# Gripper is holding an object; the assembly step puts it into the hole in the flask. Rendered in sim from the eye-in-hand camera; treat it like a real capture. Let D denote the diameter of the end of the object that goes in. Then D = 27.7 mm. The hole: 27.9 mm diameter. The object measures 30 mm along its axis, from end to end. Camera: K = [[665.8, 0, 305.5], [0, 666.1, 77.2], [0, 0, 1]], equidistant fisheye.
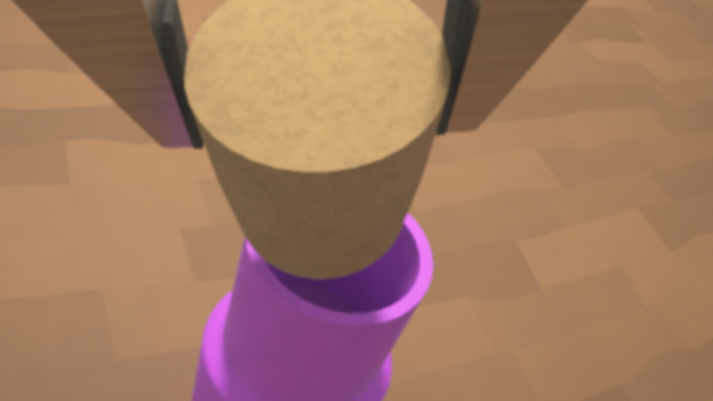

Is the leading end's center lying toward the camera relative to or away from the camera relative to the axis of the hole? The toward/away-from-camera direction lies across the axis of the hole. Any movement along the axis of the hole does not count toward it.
toward
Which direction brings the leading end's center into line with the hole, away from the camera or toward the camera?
away
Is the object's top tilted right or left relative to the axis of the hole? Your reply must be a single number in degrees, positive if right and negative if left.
-10
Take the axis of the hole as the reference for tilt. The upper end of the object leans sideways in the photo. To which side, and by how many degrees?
Left, 10°
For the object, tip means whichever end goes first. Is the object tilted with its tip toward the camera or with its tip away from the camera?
It's tilted 17° with its tip away from the camera.
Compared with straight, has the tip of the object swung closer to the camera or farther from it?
farther
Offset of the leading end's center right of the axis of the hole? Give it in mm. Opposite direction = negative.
-5
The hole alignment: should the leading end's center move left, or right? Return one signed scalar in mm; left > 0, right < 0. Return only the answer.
-5
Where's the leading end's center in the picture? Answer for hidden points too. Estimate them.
(321, 202)
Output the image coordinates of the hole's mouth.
(341, 245)
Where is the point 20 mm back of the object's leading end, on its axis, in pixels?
(318, 117)
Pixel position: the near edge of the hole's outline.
(320, 307)
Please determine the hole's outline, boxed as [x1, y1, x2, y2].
[259, 186, 420, 313]
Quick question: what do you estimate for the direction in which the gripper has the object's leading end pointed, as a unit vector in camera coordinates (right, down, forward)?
[0.04, 0.66, 0.75]
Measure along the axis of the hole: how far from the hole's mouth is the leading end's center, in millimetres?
15 mm
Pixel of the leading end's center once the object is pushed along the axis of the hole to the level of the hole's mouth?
(300, 265)
